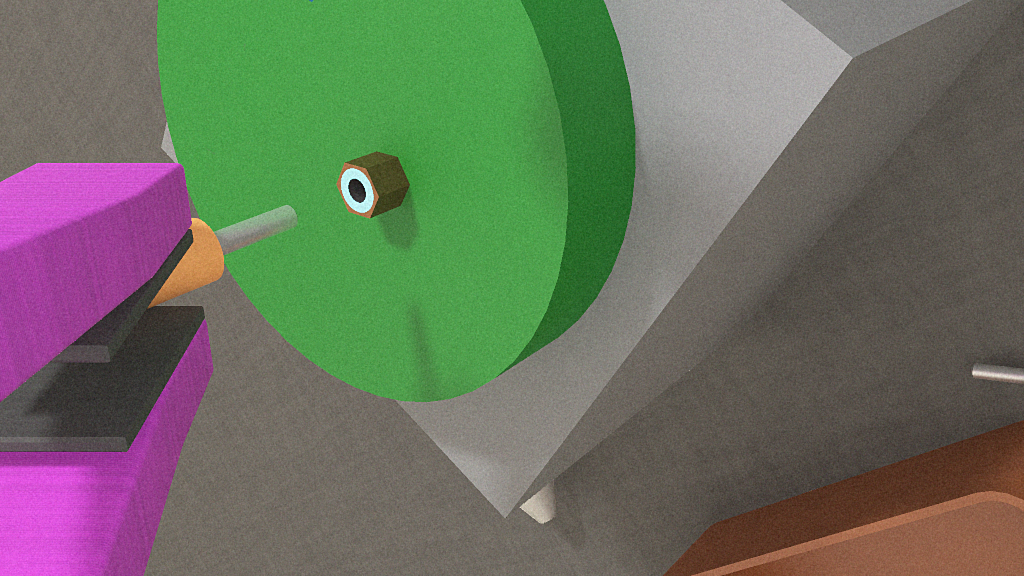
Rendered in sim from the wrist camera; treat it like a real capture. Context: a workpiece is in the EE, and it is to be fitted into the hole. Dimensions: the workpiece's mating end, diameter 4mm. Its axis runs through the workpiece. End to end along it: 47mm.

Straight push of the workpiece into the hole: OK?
Yes. It's lined up and straight, so push it straight in.

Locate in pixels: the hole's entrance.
(357, 190)

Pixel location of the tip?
(292, 215)

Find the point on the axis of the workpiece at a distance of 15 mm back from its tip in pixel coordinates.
(218, 243)

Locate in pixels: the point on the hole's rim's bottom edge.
(361, 202)

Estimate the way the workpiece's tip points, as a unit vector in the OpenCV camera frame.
[0.62, -0.35, 0.71]

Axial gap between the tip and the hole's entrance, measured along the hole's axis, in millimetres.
14.9 mm

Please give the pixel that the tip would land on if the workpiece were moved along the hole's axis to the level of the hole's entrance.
(357, 190)
